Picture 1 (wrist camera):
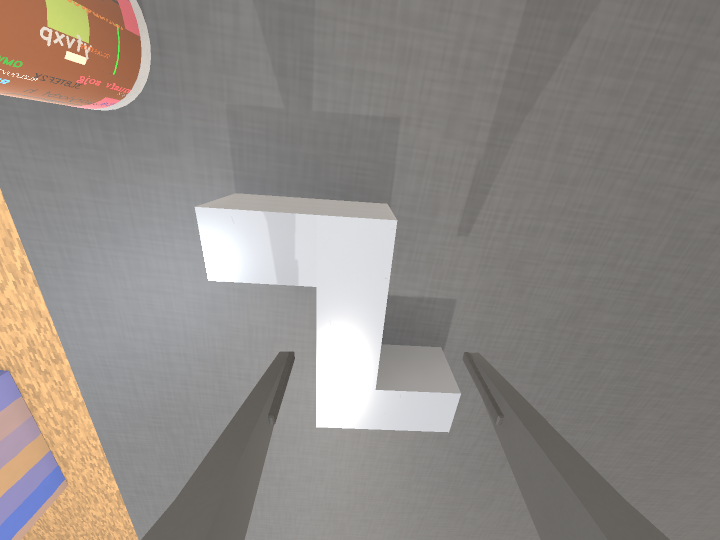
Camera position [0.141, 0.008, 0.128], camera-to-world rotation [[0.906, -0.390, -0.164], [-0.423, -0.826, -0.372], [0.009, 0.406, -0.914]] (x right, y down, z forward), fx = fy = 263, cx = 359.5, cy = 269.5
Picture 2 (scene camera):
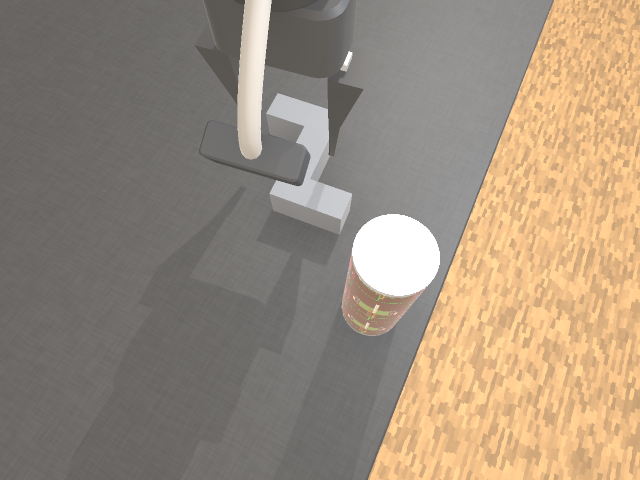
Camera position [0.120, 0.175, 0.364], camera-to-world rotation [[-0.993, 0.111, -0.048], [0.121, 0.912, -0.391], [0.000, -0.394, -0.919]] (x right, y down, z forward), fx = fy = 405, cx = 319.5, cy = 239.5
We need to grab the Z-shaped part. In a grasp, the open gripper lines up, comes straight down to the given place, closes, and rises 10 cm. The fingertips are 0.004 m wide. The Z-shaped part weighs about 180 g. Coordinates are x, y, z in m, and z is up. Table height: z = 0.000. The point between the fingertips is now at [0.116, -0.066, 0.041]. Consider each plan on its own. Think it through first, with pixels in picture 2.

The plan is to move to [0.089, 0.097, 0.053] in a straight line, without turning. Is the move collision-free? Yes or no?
Path of the gripper's tip: [294, 143] to [347, 301]
Height above the table: 0.041 m to 0.053 m
After 0.097 m, a finger hits the can at [400, 215].
Answer: No

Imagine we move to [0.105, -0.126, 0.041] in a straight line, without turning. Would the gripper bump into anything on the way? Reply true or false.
Path of the gripper's tip: [294, 143] to [299, 94]
Height above the table: 0.041 m to 0.041 m
Nothing is in the way.
Answer: false

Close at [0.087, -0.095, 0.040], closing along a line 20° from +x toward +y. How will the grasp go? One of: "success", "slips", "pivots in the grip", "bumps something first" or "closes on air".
Open fingertips: [288, 130] and [351, 104]
Their height above the table: 0.040 m
Way in: clear.
Between the pads: nothing. They close 0.006 m short of it.
Answer: closes on air

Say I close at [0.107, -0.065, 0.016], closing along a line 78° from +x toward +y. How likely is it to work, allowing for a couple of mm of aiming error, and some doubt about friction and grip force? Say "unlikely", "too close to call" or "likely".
Open fingertips: [301, 189] and [307, 130]
Their height above the table: 0.016 m
Way in: a finger hits the Z-shaped part at [305, 118].
Answer: unlikely

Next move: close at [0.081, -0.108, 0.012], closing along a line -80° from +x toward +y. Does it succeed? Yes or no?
Open fingertips: [315, 100] and [334, 151]
Their height above the table: 0.012 m
Way in: clear.
The fingers overlap it by 0.022 m from their tips.
They meet a corner or a slope.
That's too steep for friction to hold.
Answer: No
